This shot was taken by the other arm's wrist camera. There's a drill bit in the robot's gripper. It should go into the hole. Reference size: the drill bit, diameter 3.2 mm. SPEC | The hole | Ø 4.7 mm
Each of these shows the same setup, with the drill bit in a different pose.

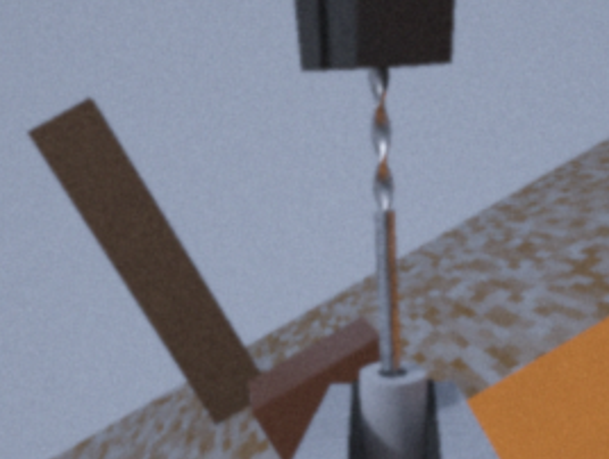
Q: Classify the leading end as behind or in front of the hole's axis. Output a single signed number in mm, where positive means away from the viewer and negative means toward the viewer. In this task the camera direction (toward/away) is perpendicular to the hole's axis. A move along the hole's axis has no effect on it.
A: 0.5

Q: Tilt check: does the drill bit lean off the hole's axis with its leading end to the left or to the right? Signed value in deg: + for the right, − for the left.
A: 1.1

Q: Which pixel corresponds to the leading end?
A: (390, 369)

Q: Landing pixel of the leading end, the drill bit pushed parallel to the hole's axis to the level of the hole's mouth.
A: (390, 371)

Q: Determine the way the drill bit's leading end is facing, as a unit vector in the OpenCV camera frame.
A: [0.05, 0.98, 0.19]

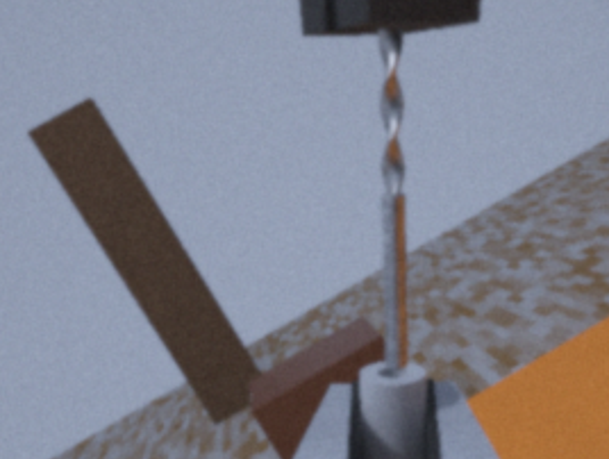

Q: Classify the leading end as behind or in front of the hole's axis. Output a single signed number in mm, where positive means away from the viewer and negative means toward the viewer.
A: -8.7

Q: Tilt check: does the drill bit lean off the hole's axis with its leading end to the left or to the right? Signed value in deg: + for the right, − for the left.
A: 0.0

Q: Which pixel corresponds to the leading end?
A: (396, 367)

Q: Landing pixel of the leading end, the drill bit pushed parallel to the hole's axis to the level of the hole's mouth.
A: (397, 394)

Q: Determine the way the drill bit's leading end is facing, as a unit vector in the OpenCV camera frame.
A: [0.03, 0.95, 0.30]

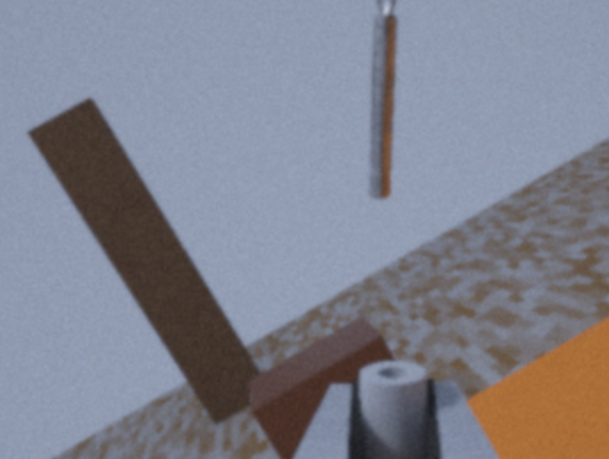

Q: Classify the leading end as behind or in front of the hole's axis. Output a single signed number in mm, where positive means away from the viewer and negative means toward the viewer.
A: 1.6

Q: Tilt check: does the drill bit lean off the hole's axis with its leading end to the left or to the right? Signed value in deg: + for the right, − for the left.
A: -3.4

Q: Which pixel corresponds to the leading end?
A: (379, 196)

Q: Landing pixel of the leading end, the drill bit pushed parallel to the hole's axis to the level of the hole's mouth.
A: (383, 369)

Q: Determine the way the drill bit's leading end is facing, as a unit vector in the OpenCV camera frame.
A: [-0.02, 0.92, 0.40]

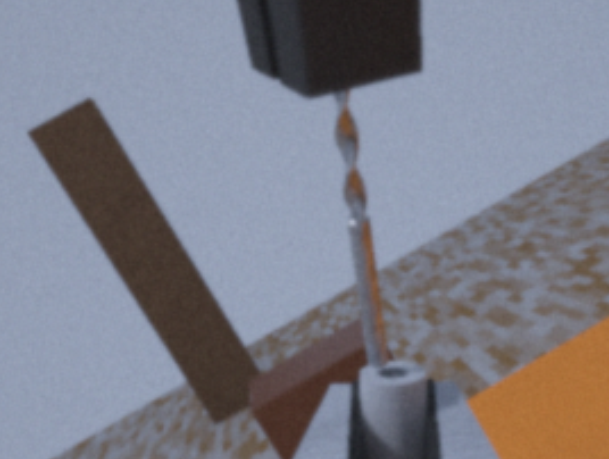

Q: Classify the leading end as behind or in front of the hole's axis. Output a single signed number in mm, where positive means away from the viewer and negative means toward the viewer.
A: 0.2

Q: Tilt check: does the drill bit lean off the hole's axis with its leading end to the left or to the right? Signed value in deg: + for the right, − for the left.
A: 5.2

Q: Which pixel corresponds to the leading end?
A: (378, 363)

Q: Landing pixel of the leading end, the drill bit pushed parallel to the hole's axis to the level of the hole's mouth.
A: (378, 372)

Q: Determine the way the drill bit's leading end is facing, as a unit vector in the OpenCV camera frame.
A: [0.13, 0.84, 0.52]

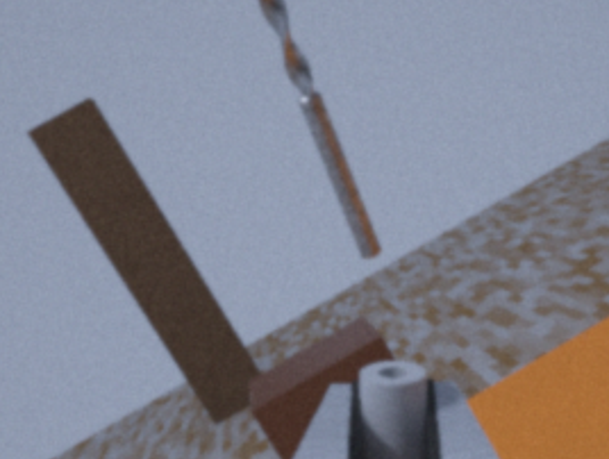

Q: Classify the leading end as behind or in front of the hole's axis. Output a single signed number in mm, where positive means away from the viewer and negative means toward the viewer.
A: -0.1

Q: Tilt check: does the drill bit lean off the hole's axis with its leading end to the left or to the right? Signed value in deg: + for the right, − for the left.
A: 18.5

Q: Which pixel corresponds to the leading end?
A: (372, 254)

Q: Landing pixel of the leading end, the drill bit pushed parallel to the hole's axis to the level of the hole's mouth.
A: (375, 373)

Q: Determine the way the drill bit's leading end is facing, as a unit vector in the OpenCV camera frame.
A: [0.35, 0.82, 0.46]

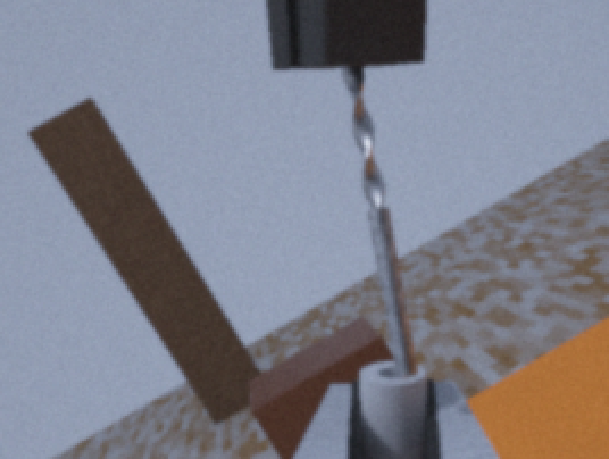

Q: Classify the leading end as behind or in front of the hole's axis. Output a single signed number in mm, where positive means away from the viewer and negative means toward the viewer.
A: -6.5

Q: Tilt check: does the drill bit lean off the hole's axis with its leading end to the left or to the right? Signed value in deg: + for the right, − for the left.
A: 9.2

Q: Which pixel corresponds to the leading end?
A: (408, 376)

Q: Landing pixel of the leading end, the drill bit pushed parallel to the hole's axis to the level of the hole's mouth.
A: (408, 388)

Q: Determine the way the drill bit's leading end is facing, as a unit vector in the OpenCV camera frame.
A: [0.18, 0.98, 0.08]

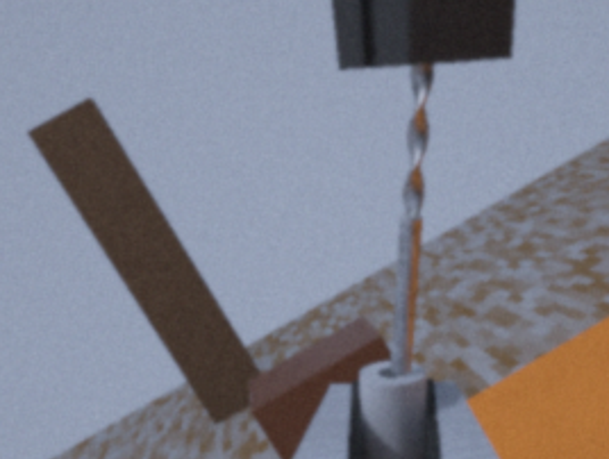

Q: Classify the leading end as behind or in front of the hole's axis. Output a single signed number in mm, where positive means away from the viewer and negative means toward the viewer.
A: -0.4

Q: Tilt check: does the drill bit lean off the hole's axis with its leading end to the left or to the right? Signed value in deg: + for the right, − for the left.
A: -4.7

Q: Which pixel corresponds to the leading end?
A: (400, 371)

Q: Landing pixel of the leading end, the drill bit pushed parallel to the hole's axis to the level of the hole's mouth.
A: (400, 373)

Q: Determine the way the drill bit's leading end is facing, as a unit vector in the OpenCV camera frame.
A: [-0.05, 0.92, 0.38]

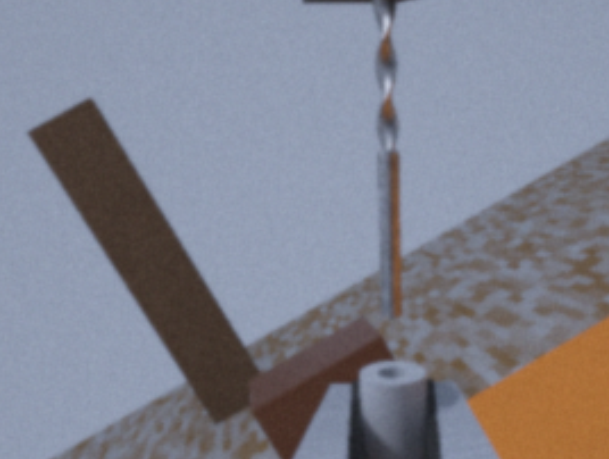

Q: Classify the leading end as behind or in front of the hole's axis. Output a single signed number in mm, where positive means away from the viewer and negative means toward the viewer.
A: 0.0

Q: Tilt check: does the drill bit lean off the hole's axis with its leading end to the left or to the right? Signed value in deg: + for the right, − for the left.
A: 0.0

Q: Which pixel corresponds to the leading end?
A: (391, 316)

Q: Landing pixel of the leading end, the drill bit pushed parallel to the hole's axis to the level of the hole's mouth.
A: (392, 372)

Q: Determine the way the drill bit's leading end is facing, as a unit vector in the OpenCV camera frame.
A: [0.03, 0.95, 0.30]
